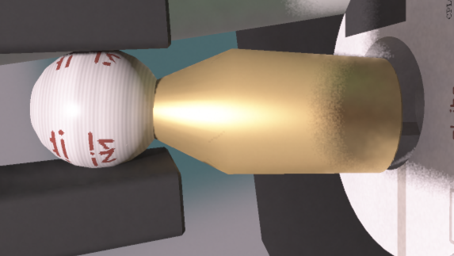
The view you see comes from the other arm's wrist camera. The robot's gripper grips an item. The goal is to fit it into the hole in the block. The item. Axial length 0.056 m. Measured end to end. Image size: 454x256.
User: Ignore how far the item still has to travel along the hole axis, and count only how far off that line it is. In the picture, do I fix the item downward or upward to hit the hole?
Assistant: Fix it upward in the picture.
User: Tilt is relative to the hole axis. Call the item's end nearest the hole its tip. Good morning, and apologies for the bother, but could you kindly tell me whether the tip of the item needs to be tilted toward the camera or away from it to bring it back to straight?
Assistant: Away
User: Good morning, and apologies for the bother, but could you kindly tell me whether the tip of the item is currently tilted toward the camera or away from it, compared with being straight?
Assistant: Toward
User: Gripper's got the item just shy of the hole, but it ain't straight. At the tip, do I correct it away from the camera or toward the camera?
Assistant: Away
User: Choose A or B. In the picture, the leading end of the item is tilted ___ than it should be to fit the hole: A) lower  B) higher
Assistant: A
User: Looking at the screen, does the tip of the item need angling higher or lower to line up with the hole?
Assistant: Higher
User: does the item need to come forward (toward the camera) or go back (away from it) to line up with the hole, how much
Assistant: back, 1 mm
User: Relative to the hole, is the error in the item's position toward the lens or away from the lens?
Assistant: Toward the lens
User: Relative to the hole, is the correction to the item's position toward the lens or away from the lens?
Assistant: Away from the lens
